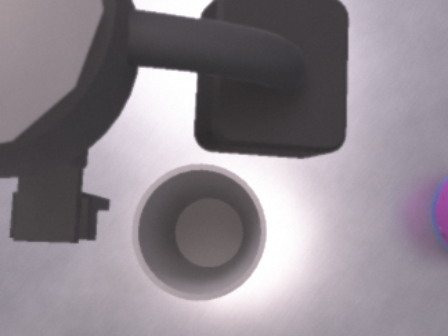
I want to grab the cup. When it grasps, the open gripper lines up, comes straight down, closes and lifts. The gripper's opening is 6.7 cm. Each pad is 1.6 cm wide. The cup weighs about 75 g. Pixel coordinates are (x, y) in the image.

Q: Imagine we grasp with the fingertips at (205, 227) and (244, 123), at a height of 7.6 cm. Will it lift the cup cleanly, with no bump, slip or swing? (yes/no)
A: yes
